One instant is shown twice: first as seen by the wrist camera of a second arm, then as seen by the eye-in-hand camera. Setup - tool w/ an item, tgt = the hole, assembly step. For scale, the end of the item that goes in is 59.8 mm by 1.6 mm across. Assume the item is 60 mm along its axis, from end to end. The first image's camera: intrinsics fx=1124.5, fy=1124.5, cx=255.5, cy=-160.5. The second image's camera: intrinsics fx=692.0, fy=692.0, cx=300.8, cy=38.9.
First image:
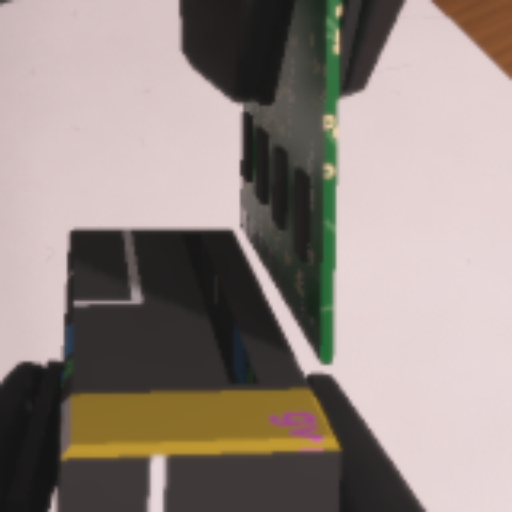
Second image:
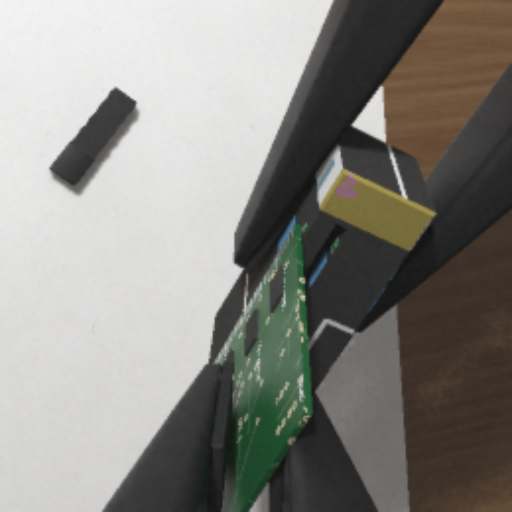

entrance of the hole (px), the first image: [213, 294]
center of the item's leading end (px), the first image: [278, 283]
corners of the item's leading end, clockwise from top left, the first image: [240, 228], [250, 228], [331, 361], [318, 362]
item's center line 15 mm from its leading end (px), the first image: [280, 178]
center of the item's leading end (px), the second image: [247, 310]
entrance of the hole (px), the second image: [286, 313]
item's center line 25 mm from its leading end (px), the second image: [243, 381]
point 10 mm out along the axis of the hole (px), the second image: [286, 339]
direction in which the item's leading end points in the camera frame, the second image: [-0.04, -0.31, 0.95]
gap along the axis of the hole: 0.03 cm
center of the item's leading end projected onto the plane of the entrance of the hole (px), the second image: [247, 309]
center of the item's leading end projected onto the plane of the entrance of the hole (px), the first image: [278, 285]
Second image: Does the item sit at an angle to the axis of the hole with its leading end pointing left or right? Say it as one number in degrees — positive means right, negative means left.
-1
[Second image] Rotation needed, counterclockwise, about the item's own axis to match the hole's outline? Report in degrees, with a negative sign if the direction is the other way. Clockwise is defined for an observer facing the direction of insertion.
-1
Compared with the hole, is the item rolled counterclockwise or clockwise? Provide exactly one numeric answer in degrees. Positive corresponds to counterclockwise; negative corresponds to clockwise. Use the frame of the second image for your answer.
1
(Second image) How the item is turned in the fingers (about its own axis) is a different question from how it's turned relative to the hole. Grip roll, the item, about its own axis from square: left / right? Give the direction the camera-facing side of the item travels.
right
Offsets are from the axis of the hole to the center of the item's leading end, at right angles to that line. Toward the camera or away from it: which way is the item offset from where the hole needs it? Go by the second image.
Toward
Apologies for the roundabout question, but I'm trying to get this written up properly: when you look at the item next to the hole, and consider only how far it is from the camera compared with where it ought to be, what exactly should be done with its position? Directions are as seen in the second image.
Move it farther from the camera
